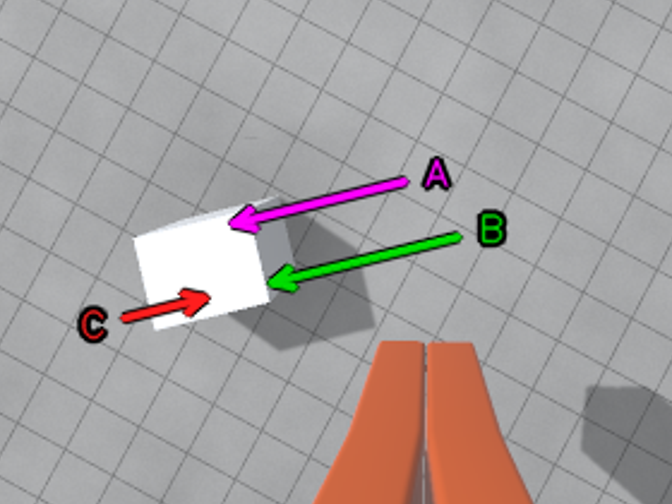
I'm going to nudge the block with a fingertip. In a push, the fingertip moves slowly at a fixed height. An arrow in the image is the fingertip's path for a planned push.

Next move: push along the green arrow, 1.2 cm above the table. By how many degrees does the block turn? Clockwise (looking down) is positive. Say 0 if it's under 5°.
23
